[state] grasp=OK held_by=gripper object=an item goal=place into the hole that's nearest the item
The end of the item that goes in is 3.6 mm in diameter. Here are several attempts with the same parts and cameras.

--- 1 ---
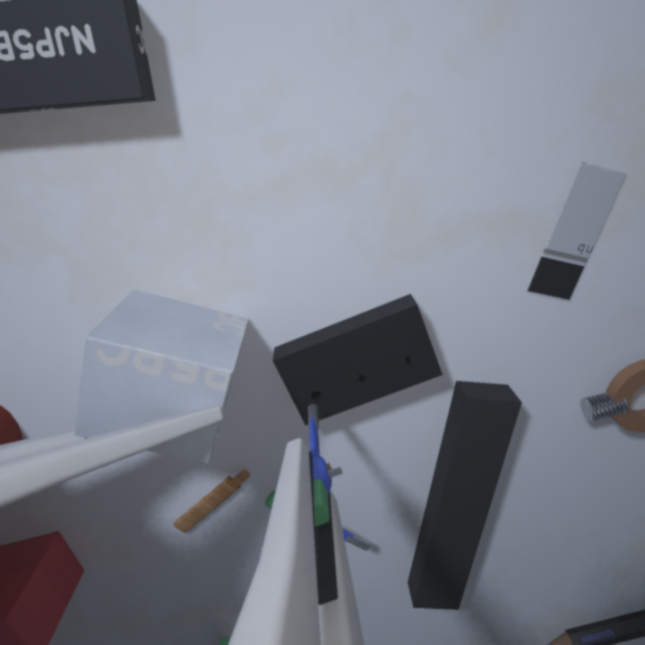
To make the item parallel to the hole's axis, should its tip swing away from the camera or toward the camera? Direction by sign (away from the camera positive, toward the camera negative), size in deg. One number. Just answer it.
0.0
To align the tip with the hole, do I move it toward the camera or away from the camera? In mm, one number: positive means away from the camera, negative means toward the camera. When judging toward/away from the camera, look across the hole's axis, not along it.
-0.1
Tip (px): (313, 408)
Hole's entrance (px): (316, 395)
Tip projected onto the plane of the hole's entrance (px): (312, 396)

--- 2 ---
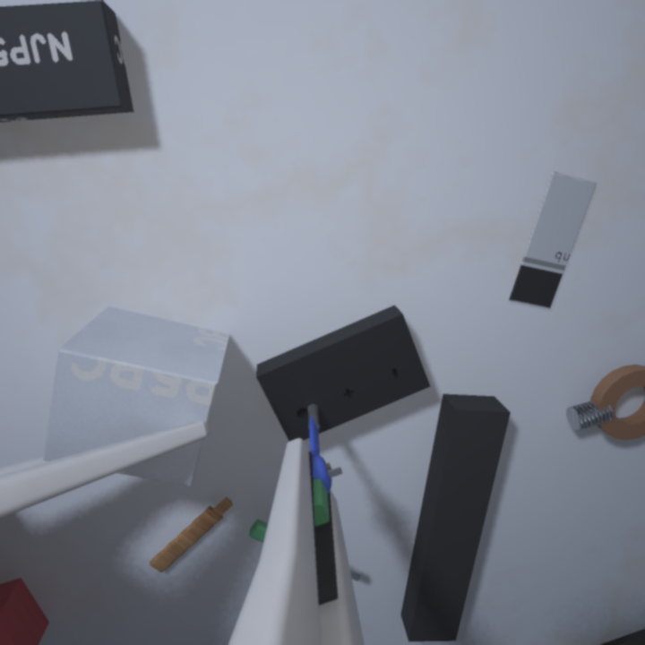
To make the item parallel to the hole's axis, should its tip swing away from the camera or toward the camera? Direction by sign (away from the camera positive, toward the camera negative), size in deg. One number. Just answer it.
4.2
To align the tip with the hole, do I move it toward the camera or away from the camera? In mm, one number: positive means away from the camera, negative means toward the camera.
1.4
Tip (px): (313, 408)
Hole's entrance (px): (302, 413)
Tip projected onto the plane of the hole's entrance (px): (313, 407)
